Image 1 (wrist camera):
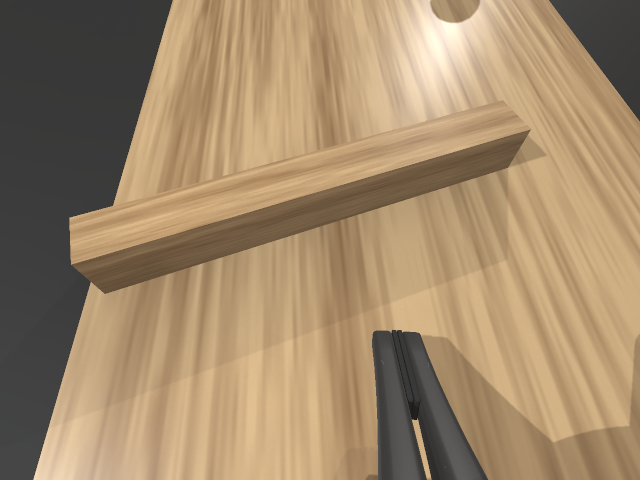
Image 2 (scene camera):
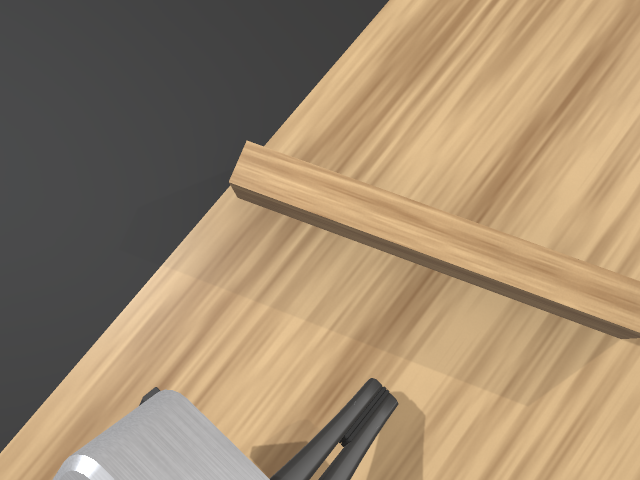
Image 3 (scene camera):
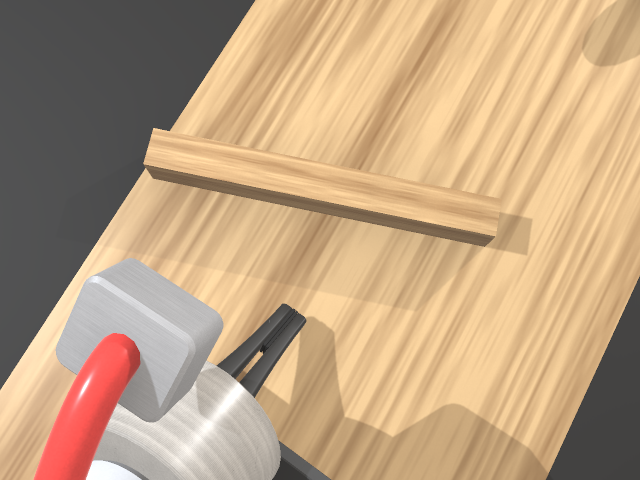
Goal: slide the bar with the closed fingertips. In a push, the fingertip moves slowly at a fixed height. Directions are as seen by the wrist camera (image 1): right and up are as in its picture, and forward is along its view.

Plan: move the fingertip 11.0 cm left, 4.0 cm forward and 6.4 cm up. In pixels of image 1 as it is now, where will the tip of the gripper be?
(114, 161)

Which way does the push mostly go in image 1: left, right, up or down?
left

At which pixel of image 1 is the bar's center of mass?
(319, 189)

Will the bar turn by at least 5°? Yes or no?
Yes

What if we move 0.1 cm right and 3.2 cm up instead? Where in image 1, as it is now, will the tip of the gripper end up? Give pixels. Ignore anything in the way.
(398, 238)
